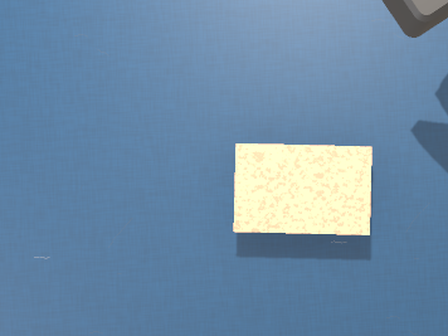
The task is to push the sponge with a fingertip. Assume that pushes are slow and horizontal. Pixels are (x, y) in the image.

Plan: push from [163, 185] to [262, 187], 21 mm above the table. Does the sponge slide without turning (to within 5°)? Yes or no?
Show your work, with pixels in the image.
In the image, it goes mostly right.
The center of mass is at [303, 188].
The push's line passes through the center of mass.
Pushing right, through the center of mass, slides it with almost no turn.
Answer: Yes
